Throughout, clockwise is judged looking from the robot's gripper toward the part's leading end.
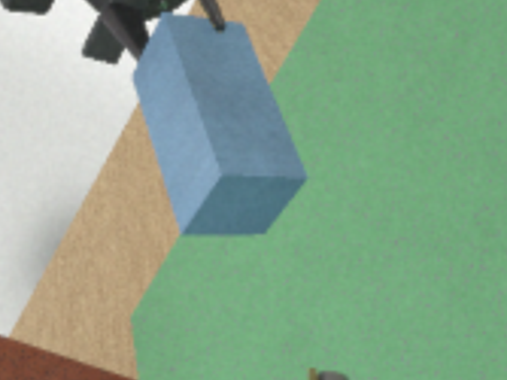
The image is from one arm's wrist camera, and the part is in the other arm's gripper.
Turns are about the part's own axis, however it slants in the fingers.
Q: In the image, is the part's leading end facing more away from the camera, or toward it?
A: Toward
